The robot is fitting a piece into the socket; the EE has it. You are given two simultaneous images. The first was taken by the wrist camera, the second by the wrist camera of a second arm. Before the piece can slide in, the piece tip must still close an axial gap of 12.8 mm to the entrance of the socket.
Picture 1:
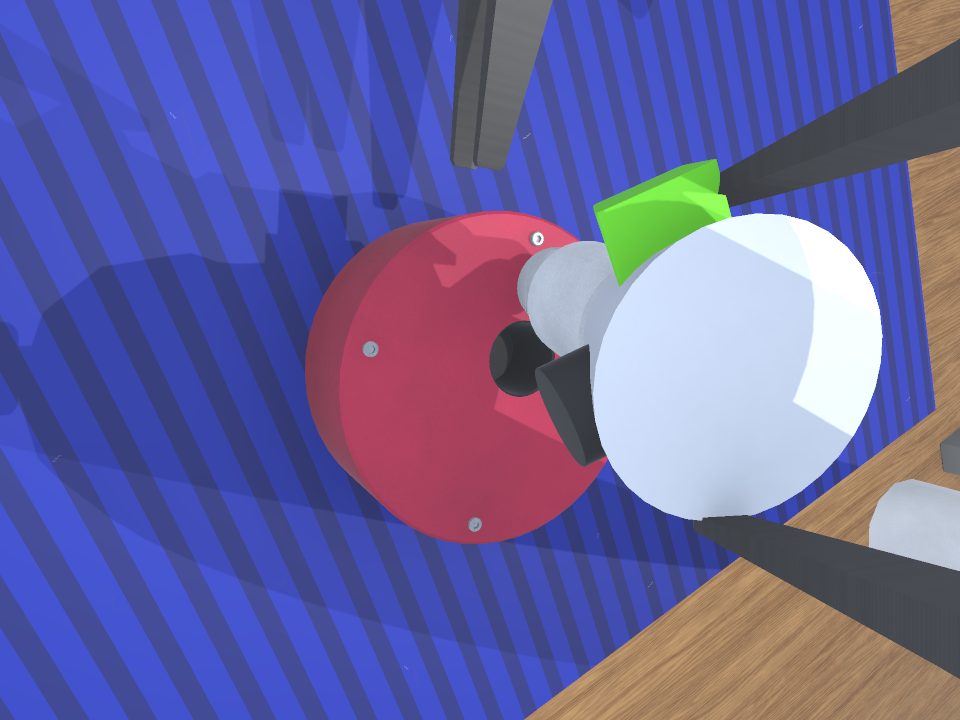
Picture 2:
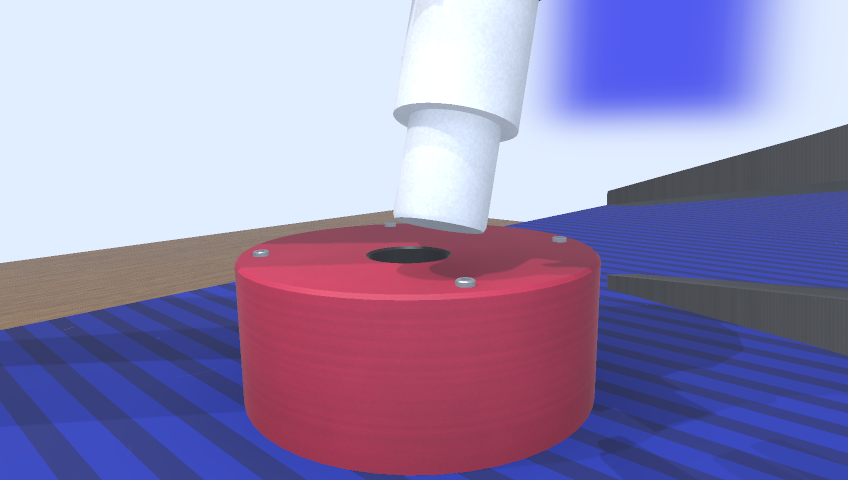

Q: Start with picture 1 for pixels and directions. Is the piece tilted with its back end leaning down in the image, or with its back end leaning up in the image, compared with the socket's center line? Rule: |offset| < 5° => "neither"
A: down

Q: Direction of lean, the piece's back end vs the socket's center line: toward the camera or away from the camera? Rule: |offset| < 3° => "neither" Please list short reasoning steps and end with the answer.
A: If it were straight, the piece would be seen about 34° from end-on
It's seen about 21° from end-on
Its back end leans 34 - 21 = 13° toward the camera, so its tip points away from the camera
Answer: toward

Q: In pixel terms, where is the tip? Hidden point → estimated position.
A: [552, 285]

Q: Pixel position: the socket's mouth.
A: [522, 358]

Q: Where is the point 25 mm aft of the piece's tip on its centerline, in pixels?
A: [580, 298]

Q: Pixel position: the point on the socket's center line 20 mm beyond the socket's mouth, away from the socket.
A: [555, 366]

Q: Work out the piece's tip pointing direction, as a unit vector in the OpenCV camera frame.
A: [-0.21, -0.26, 0.94]

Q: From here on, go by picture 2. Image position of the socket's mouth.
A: [408, 254]

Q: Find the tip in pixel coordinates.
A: [438, 225]

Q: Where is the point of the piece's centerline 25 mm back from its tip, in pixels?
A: [453, 136]

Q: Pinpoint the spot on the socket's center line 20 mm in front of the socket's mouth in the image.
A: [407, 191]

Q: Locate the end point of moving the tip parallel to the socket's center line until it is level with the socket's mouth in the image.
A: [439, 271]

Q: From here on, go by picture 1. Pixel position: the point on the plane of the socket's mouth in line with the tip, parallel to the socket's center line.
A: [532, 284]
